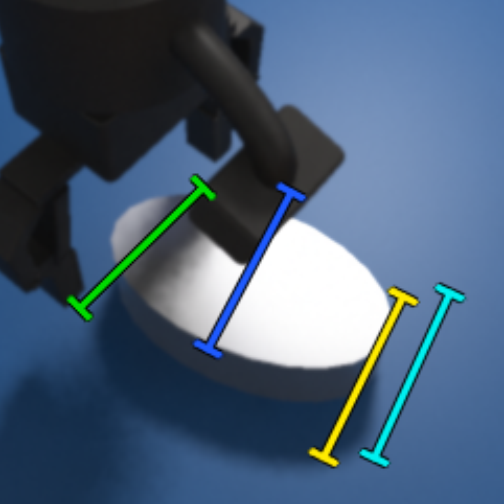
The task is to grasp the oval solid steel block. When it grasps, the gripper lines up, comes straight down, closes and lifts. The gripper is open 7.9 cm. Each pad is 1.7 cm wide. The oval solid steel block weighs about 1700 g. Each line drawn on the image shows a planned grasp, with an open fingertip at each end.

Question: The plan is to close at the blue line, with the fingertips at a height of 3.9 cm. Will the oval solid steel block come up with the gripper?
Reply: No.
